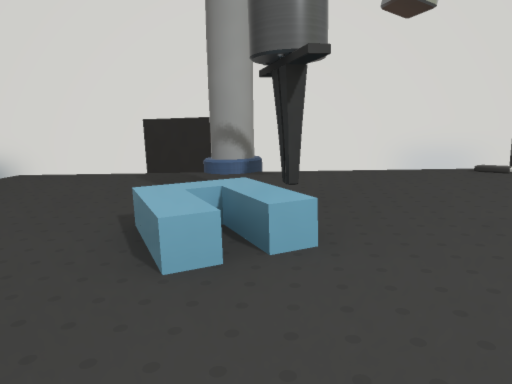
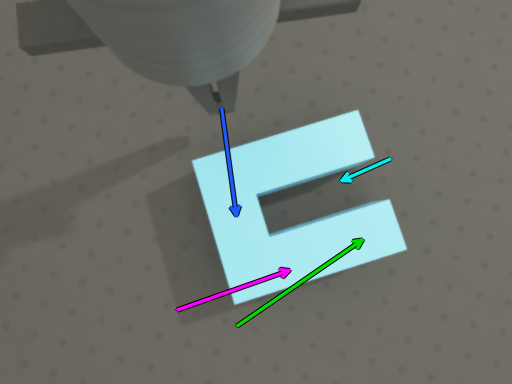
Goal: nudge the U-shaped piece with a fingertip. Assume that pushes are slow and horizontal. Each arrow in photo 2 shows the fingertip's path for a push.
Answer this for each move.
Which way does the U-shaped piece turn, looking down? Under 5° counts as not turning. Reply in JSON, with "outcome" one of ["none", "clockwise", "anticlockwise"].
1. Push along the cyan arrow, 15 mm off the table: {"outcome": "none"}
